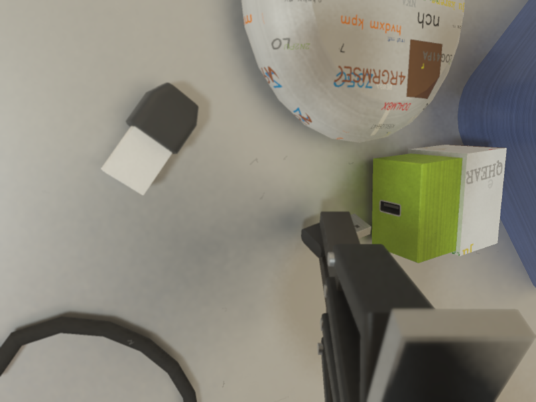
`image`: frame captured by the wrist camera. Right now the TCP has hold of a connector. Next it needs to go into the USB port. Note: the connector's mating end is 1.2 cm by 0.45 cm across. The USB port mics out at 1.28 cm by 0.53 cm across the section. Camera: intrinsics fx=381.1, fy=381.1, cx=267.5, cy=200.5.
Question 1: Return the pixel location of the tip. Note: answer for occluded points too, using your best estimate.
(362, 223)
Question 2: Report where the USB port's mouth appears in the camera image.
(389, 208)
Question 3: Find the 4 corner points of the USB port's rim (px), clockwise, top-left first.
(380, 200), (400, 205), (399, 215), (380, 210)
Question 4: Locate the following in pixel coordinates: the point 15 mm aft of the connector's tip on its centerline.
(336, 233)
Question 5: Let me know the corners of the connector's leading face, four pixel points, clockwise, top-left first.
(354, 213), (371, 226), (370, 234), (353, 220)
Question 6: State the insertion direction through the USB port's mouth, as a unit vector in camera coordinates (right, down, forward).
[0.87, -0.15, 0.47]
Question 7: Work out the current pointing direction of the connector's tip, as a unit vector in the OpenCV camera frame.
[0.88, -0.27, 0.40]
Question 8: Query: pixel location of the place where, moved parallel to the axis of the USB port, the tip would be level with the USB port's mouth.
(392, 216)
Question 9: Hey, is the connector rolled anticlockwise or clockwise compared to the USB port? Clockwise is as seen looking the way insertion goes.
clockwise
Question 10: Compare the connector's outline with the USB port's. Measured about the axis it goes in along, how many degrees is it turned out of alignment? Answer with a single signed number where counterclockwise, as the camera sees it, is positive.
-20 degrees
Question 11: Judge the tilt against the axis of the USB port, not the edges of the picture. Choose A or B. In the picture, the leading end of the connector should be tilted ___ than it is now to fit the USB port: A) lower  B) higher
A
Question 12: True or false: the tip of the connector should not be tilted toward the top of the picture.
True
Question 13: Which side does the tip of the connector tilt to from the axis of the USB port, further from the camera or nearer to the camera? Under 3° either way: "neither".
nearer
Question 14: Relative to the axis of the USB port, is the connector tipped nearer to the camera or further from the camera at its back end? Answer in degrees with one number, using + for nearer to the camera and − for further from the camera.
-5
